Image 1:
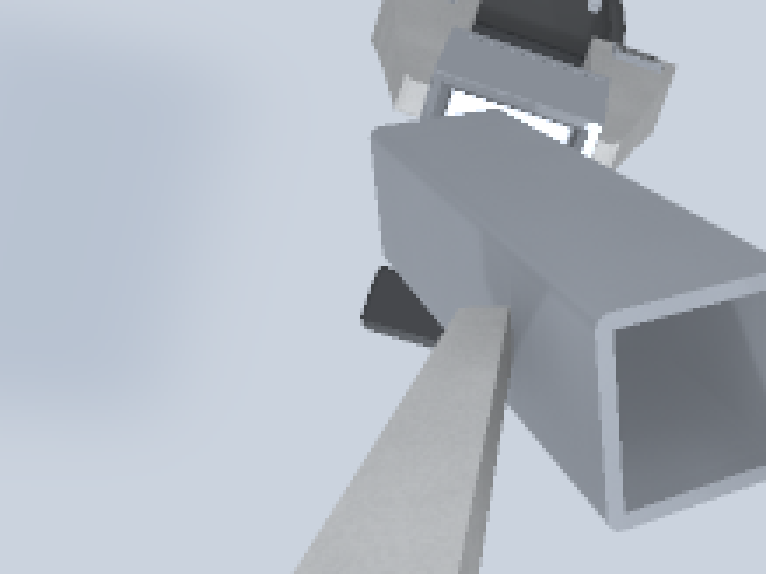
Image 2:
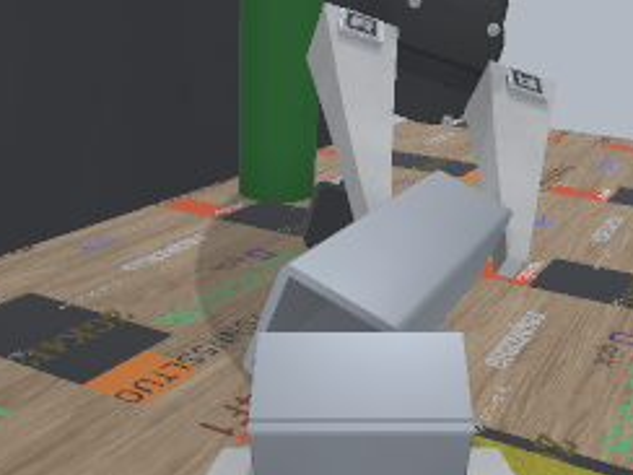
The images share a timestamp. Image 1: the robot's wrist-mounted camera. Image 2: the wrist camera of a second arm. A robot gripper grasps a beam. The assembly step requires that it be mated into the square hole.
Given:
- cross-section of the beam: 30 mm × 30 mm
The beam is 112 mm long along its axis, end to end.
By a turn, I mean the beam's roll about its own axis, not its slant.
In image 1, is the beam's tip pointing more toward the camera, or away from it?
Away
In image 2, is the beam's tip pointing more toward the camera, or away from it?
Toward
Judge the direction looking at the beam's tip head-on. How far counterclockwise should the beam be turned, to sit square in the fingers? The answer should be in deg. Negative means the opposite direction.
4
